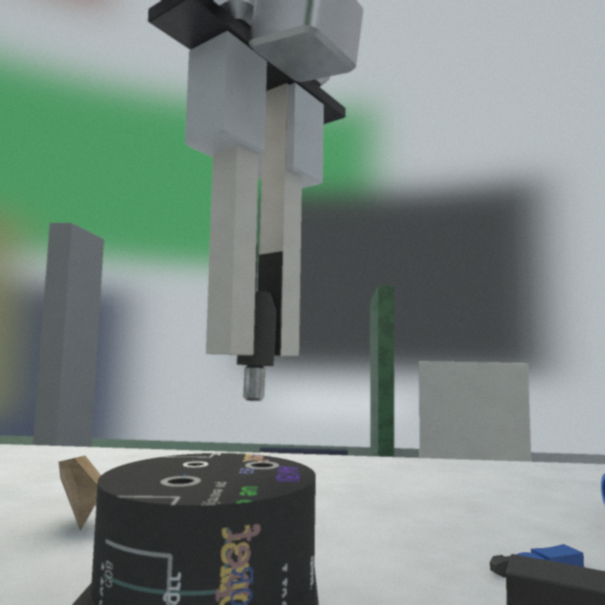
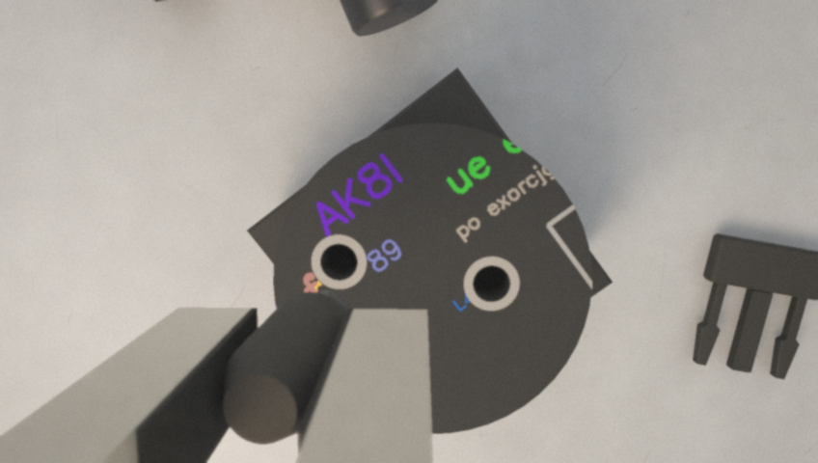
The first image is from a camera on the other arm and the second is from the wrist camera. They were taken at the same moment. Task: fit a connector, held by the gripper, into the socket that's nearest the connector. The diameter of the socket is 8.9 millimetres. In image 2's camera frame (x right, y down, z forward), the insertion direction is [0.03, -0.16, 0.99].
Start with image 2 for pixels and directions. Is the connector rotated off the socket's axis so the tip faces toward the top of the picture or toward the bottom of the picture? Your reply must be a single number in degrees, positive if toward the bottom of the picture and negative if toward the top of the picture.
-1

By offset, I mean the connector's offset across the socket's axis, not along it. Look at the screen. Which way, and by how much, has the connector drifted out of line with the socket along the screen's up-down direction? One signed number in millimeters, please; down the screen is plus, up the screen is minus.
+4 mm

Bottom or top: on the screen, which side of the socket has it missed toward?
bottom

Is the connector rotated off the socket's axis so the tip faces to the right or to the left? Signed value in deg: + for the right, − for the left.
3

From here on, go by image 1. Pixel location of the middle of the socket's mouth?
[262, 465]

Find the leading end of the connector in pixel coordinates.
[253, 400]

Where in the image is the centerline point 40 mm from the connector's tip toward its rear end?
[258, 301]

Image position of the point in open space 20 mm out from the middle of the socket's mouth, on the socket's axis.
[263, 412]

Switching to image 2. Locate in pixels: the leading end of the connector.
[328, 309]

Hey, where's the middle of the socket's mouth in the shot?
[338, 262]

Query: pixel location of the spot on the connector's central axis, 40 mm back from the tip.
[267, 398]

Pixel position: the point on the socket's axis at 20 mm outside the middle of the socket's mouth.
[326, 282]

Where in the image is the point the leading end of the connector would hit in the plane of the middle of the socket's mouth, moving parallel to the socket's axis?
[343, 280]

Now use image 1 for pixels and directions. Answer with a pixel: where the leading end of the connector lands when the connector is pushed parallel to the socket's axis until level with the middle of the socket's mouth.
[251, 464]
